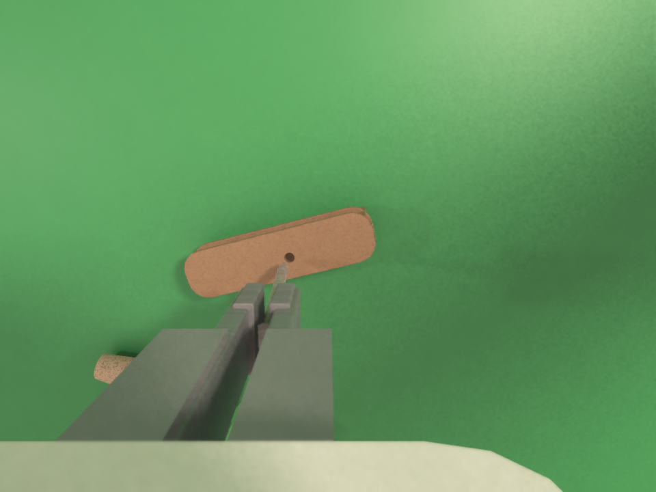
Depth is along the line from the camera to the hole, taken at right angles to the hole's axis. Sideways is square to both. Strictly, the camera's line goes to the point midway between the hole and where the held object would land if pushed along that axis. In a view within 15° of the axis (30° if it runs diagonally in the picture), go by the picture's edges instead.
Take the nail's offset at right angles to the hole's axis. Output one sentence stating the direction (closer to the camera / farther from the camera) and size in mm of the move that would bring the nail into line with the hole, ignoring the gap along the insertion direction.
Move it 1.4 mm closer to the camera.
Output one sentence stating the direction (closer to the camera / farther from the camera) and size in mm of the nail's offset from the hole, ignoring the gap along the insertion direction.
The nail is 1.4 mm farther from the camera.
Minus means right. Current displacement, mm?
0.9 mm
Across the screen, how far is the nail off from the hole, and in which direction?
0.9 mm to the left
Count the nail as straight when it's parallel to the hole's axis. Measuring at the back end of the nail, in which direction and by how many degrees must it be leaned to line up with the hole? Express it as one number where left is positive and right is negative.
+5°
